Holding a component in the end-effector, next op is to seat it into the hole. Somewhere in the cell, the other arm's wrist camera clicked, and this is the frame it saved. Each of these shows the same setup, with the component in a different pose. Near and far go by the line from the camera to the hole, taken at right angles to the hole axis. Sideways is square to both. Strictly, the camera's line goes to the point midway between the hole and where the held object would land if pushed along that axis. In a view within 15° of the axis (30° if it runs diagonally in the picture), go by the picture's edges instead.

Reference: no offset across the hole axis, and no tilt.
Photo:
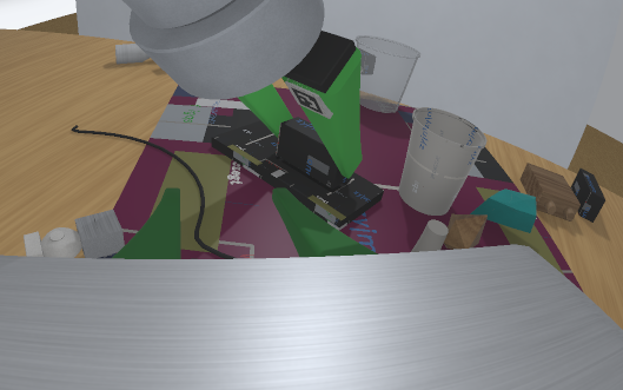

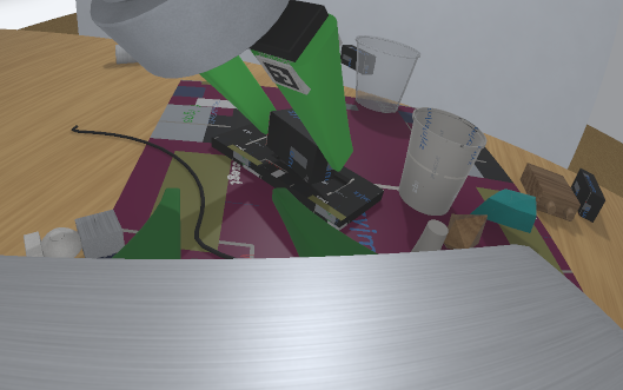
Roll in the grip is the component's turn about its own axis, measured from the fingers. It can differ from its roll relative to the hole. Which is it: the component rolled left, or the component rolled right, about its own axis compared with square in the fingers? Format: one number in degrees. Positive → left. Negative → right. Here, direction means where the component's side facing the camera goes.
14

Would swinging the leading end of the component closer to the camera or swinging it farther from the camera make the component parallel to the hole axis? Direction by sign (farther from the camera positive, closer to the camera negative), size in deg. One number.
1

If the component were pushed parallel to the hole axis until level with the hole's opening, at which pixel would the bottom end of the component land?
x=295, y=174

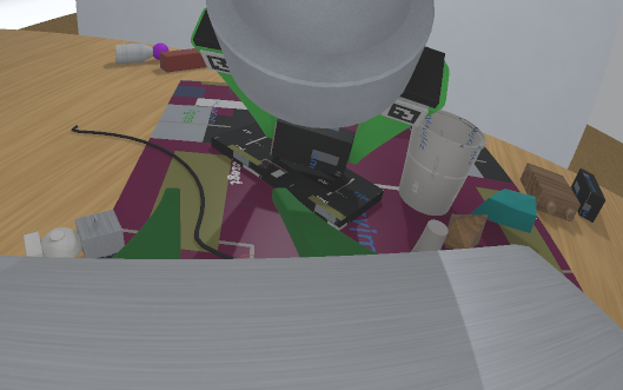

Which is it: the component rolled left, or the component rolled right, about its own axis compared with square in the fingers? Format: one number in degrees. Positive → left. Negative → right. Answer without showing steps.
0

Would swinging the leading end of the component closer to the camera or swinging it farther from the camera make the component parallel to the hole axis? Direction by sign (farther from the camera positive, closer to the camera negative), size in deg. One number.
-1

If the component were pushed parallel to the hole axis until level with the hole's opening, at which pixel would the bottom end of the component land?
x=307, y=167

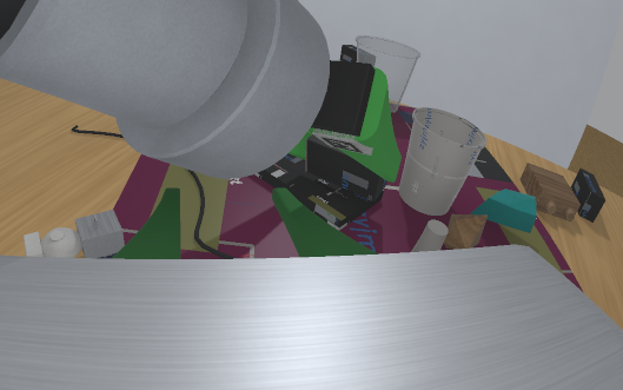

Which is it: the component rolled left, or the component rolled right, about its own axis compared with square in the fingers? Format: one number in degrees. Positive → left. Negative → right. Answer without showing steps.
1

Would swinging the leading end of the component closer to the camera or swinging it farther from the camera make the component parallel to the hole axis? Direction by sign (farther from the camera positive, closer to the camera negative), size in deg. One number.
-10

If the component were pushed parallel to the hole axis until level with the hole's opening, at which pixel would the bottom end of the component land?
x=343, y=187
